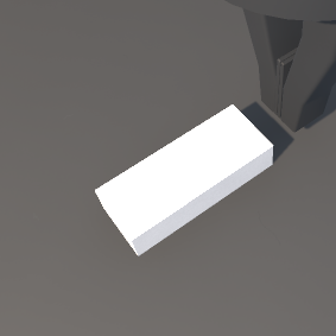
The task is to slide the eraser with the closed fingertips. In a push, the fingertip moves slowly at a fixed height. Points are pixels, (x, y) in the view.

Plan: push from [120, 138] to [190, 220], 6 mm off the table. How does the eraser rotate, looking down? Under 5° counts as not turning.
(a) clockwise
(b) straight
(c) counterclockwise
c
